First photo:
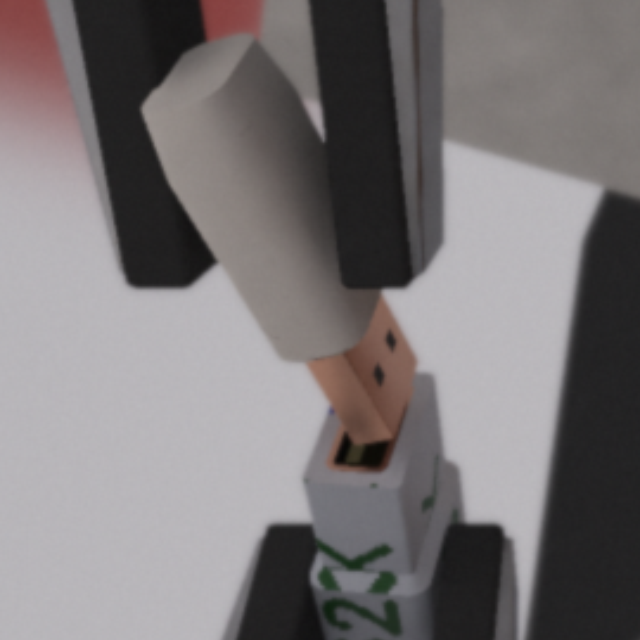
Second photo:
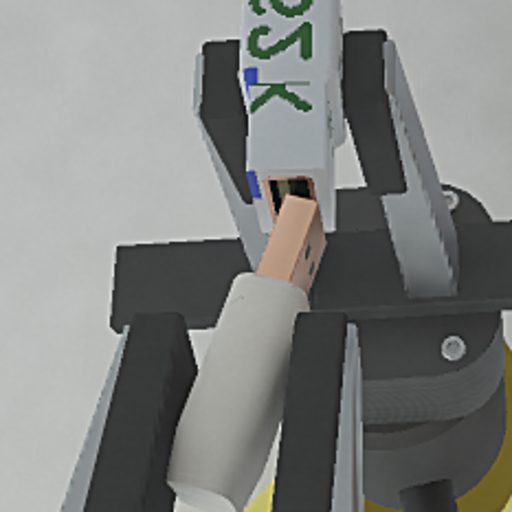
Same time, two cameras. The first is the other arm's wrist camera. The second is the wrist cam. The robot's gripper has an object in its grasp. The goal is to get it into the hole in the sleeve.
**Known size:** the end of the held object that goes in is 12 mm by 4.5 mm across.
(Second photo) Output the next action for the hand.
Swing the object's tail end 17.4° right and 2.3° toward the camera, pivoting on its tip. Shift the object 2 mm left and 1 mm away from the camera. Then guide it straight in.
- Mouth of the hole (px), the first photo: (371,424)
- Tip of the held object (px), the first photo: (388,402)
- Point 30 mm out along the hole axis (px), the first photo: (326,173)
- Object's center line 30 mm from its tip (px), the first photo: (246,154)
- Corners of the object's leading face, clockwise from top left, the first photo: (381,368), (420,361), (395,439), (354,447)
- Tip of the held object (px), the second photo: (307,218)
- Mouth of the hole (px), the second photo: (292,202)
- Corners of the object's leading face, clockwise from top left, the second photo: (285,192), (319,200), (327,242), (295,234)
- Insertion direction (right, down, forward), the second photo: [-0.04, -0.89, 0.46]
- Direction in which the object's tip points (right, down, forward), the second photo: [0.26, -0.86, 0.44]
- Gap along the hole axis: 3 mm
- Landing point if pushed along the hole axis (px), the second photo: (307,200)
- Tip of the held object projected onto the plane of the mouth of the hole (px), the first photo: (391,422)
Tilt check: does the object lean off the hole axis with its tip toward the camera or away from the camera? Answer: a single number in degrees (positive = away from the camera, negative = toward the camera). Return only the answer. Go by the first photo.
-5.6
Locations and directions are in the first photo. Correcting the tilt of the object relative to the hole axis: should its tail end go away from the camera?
No
